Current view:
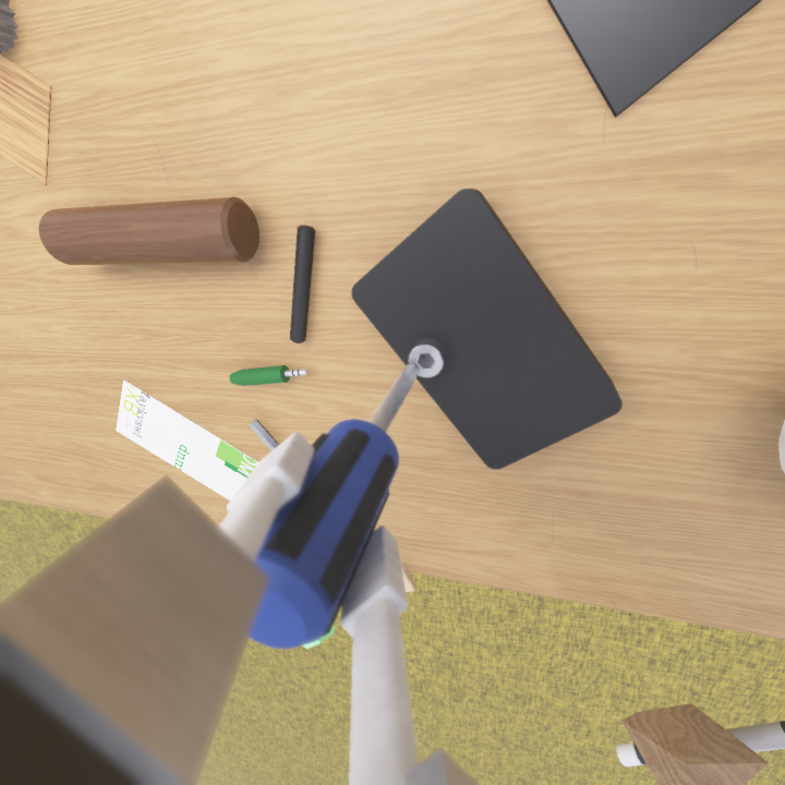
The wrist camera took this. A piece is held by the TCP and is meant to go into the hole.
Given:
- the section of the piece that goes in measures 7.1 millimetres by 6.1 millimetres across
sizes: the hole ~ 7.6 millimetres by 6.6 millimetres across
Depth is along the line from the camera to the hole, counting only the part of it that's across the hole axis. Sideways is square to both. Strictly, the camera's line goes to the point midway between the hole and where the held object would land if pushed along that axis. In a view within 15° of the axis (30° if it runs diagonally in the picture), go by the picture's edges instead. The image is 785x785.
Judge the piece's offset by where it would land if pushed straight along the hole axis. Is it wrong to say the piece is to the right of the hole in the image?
Yes

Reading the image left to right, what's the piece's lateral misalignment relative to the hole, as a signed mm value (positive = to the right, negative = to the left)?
-3 mm

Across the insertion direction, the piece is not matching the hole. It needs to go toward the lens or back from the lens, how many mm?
Toward the lens, 6 mm.

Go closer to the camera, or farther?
Closer.

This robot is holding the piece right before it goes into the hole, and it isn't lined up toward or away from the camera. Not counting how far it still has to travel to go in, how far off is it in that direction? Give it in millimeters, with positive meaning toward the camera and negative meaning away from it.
-6 mm
